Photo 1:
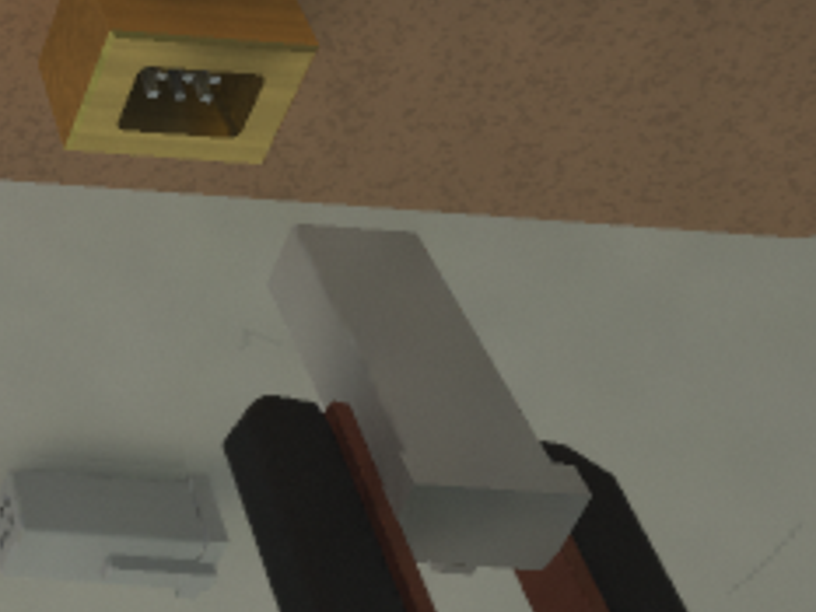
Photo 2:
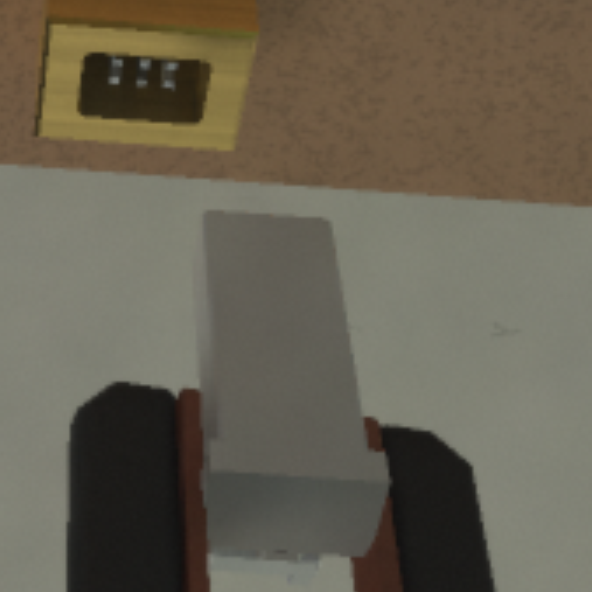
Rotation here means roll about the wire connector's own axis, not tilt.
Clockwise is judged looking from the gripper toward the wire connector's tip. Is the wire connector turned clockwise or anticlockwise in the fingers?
Anticlockwise
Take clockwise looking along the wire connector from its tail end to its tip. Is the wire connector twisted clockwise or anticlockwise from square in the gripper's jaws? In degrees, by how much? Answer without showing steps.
Anticlockwise, 8°
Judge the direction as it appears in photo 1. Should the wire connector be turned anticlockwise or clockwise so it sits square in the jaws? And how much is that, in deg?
Clockwise, 8°
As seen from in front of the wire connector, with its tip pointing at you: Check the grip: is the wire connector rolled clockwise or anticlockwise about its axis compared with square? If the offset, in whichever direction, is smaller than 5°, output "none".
Clockwise
